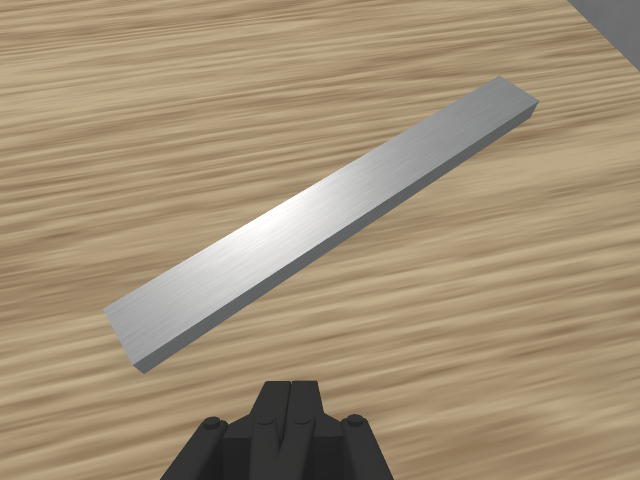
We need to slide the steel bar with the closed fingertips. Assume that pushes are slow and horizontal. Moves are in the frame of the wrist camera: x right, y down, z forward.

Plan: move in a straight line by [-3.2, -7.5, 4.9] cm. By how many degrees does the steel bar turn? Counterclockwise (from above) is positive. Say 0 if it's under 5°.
-21

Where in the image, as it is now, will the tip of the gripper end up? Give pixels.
[231, 213]
